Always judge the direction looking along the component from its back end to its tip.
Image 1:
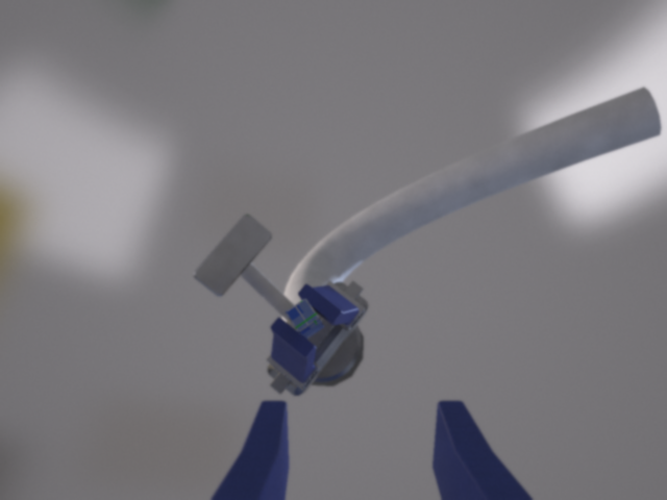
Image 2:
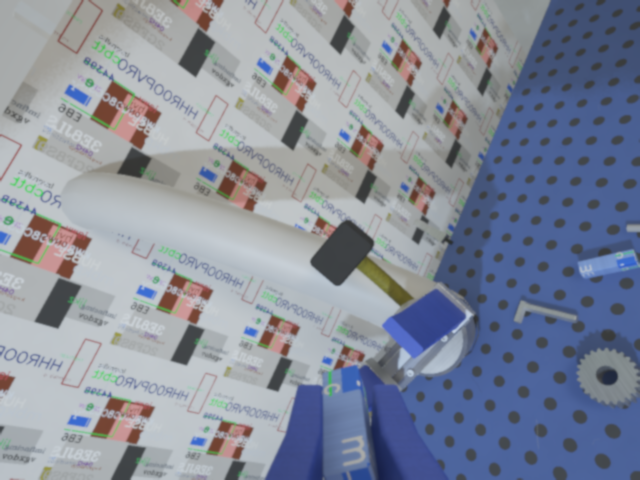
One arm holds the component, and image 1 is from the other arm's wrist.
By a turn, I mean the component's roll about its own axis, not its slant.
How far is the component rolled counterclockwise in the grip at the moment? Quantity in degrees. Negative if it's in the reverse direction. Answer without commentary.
17
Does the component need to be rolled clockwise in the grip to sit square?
Yes
